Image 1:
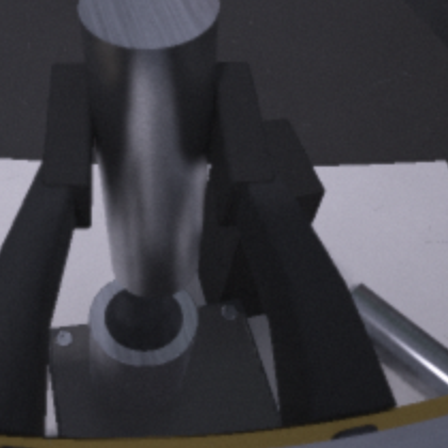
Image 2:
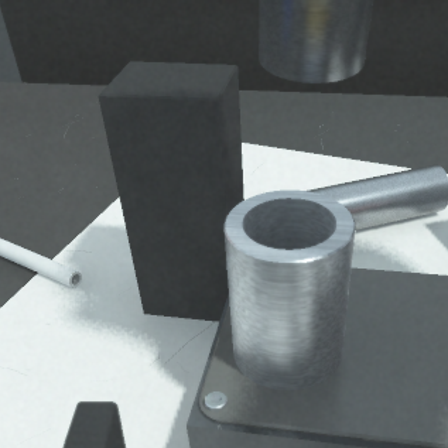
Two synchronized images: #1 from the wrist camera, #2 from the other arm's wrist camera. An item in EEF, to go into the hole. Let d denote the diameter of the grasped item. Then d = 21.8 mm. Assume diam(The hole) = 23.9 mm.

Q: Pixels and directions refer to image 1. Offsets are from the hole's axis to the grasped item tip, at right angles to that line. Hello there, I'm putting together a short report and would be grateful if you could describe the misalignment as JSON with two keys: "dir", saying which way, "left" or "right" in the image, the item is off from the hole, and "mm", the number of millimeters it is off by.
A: {"dir": "right", "mm": 1}
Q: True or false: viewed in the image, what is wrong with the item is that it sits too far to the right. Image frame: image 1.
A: True
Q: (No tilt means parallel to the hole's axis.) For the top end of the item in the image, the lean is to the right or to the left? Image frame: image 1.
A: left
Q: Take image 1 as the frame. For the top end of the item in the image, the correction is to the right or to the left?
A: right
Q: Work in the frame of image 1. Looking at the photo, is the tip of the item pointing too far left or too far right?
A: It's pointing too far right.
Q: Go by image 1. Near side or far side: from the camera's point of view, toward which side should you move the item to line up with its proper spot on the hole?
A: Far side
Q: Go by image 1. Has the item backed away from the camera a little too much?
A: No
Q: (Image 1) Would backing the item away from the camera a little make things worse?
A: No
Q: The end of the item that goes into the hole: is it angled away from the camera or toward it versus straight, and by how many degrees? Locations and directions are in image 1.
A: Away from the camera, 4°
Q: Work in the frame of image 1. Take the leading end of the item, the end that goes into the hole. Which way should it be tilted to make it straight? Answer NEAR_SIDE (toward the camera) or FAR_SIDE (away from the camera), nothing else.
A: NEAR_SIDE
